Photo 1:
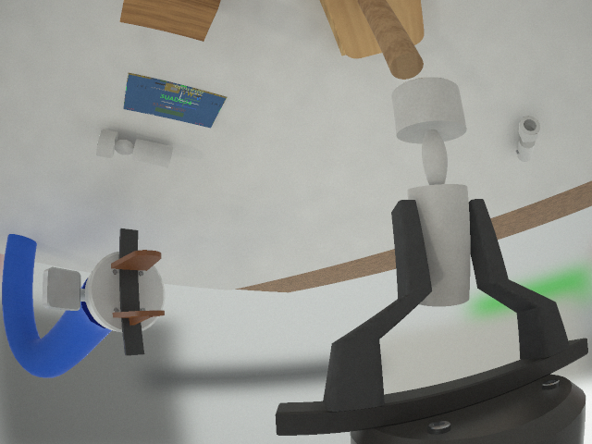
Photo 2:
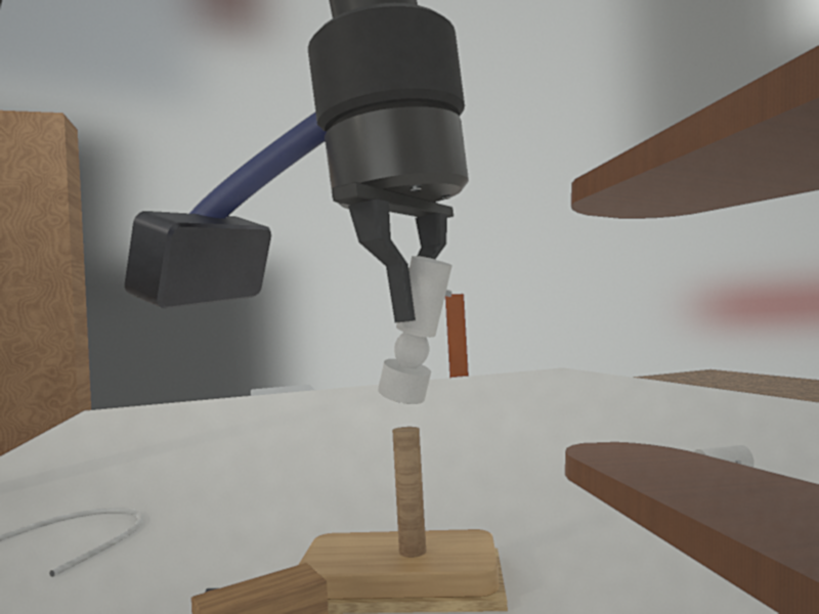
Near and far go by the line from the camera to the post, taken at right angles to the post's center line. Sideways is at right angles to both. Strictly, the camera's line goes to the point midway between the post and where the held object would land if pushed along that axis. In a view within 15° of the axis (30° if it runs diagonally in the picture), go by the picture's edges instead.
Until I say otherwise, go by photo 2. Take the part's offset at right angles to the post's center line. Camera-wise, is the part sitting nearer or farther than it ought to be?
farther

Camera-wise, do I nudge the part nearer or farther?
nearer

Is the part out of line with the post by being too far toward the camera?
No

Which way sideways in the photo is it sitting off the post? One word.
left

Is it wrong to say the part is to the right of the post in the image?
Yes

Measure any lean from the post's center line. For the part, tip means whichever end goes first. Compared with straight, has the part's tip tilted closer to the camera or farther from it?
Farther from the camera.

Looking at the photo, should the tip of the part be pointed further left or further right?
It should be pointed further right.

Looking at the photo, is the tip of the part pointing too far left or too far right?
It's pointing too far left.
